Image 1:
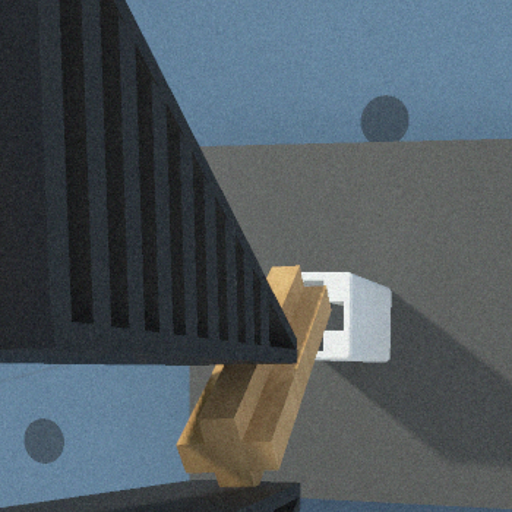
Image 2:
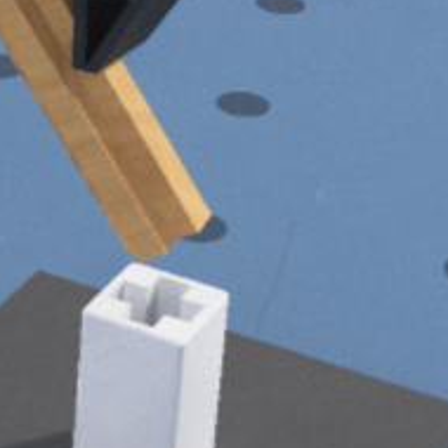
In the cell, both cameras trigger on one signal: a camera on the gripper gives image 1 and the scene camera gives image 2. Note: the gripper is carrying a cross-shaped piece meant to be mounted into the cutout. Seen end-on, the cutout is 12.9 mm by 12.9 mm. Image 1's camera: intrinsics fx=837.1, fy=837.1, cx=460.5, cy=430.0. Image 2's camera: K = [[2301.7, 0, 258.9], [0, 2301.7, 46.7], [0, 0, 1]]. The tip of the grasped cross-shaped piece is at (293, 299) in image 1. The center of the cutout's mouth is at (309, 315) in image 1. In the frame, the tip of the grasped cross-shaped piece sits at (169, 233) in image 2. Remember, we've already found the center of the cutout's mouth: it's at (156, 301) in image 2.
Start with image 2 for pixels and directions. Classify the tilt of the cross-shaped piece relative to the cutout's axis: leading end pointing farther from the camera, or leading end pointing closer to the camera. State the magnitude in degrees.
Closer, 6.7°
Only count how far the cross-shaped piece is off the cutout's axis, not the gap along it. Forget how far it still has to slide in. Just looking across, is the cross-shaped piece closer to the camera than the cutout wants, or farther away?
closer
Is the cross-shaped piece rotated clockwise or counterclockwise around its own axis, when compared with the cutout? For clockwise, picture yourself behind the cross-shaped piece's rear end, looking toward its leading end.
Counterclockwise
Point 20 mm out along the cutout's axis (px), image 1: (264, 306)
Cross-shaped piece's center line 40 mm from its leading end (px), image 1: (232, 447)
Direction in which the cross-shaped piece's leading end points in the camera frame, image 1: [0.04, -0.60, 0.80]
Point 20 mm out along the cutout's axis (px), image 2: (167, 176)
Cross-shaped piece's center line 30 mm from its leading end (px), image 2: (61, 51)
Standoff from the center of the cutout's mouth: 12.3 mm
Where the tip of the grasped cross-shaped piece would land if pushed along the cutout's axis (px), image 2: (162, 310)
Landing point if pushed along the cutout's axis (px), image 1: (318, 305)
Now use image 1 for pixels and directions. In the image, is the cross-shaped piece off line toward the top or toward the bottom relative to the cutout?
Toward the top
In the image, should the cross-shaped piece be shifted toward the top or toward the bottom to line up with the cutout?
Toward the bottom
